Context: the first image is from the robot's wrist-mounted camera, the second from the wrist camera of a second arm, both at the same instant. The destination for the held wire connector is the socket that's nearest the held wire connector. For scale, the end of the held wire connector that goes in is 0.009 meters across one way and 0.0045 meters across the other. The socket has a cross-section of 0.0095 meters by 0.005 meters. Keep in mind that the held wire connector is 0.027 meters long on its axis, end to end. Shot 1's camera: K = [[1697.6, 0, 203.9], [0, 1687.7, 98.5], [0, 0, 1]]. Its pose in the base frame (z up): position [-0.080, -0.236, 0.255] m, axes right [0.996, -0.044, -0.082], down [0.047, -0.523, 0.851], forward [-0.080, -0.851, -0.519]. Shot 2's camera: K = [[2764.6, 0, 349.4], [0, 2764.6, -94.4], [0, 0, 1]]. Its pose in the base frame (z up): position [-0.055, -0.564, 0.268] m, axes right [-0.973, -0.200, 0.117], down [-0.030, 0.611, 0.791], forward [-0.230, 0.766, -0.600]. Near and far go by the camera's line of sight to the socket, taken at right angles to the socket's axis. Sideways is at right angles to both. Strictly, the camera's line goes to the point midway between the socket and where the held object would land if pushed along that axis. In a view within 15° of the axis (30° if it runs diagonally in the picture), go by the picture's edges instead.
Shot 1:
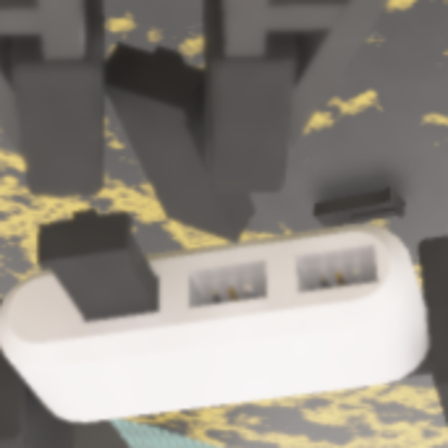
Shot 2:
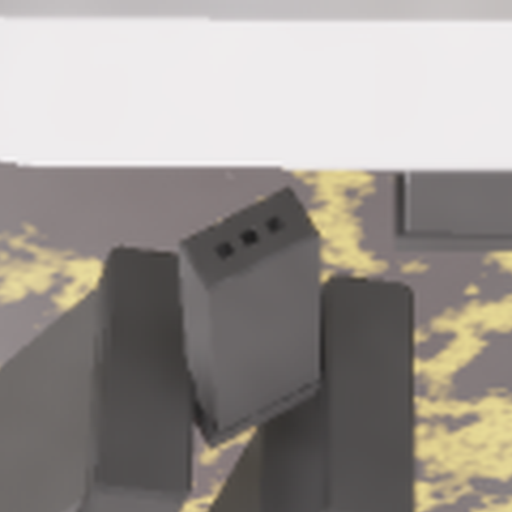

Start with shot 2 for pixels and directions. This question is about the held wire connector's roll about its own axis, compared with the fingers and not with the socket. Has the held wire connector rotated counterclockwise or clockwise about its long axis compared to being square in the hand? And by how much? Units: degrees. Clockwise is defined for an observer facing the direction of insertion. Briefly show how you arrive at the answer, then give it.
Across its tip, its midline runs from [192, 266] to [305, 208]
Square in the fingers, that would run from [184, 236] to [314, 238]
So it's rolled about 31° clockwise
Answer: Clockwise, 31°
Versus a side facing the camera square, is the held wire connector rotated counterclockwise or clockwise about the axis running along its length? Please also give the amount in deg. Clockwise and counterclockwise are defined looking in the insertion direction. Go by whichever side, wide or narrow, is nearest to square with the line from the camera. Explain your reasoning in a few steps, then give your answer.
Across its tip, its midline runs from [192, 266] to [305, 208]
Square to the camera, that would run from [184, 239] to [314, 234]
So it's rolled about 28° clockwise
Answer: Clockwise, 28°
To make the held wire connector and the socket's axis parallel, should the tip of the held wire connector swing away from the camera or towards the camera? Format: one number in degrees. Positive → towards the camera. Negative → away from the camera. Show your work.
Tip at [249, 237]
20 mm back along its center line: [253, 357]
If it were straight, that would be at [255, 367]
The difference has a component of 10.3 px away from the camera
At about 12.0 px/mm, that's 10.3 / 12.0 = 0.9 mm
Its back end leans asin(0.9 / 20) = 3° that way, so its tip points towards the camera
Answer: -3
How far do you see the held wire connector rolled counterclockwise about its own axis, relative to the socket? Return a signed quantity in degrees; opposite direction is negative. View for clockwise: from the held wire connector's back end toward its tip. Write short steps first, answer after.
Across its tip, its midline runs from [192, 266] to [305, 208]
Matched to the socket, that would run from [184, 236] to [314, 237]
So it's rolled about 31° clockwise
Answer: -31
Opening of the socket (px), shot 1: [227, 284]
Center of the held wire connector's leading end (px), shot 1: [211, 216]
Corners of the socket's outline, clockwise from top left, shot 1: [188, 271], [265, 260], [267, 297], [189, 308]
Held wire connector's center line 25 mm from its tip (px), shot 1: [153, 84]
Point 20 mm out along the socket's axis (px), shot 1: [185, 201]
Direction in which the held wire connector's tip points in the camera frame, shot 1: [0.23, 0.58, 0.78]
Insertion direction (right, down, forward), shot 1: [0.24, 0.54, 0.81]
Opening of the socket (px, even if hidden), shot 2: [278, 95]
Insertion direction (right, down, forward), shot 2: [0.01, -0.59, -0.81]
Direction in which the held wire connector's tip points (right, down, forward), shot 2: [0.01, -0.55, -0.83]
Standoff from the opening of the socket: 17.4 mm
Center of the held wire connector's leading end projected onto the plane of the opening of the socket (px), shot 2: [243, 104]
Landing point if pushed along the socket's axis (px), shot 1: [246, 287]
